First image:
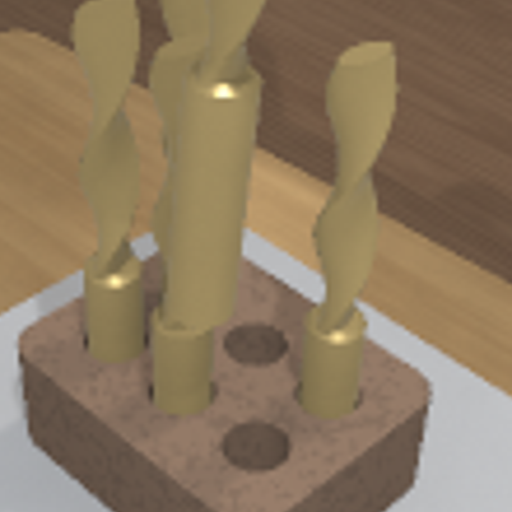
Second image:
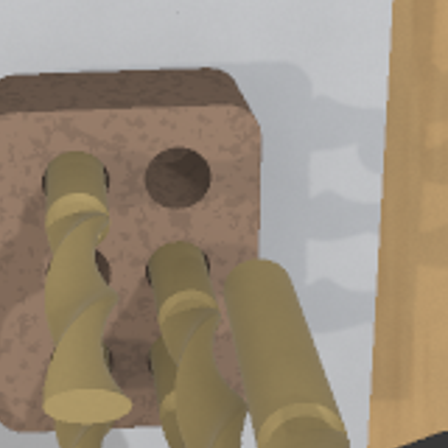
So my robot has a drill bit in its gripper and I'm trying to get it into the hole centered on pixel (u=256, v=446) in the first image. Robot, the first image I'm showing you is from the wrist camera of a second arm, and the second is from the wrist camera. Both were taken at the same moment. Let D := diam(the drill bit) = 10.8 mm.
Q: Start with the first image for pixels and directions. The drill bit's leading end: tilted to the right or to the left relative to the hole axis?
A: left
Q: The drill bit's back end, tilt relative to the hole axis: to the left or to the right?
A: right
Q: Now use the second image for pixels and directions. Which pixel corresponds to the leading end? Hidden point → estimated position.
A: (257, 287)
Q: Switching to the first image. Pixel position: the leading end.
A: (200, 310)
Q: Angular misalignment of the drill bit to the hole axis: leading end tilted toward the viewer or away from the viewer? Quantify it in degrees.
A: toward, 1 degree
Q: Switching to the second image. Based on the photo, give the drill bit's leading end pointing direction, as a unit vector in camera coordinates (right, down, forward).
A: [0.00, -0.26, 0.96]
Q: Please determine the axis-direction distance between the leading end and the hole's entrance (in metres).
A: 0.033 m
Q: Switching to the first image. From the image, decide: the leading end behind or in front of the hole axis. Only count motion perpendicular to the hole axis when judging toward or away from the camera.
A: in front
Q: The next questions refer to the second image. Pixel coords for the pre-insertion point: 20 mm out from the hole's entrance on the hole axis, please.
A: (191, 224)
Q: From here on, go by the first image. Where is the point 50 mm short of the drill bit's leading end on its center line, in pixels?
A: (228, 20)
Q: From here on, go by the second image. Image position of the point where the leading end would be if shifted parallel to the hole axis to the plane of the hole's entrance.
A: (224, 203)
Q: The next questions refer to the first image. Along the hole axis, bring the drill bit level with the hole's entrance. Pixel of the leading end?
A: (199, 455)
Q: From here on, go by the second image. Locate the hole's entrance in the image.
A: (177, 178)
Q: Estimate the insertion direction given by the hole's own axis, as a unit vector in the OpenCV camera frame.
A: [-0.05, -0.29, 0.95]
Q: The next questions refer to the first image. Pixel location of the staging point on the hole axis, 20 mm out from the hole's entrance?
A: (260, 362)
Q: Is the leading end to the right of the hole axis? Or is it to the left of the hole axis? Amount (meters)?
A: left, 0.010 m
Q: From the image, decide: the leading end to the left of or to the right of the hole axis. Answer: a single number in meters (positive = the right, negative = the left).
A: -0.010
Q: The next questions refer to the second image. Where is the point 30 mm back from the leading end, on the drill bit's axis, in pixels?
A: (287, 391)
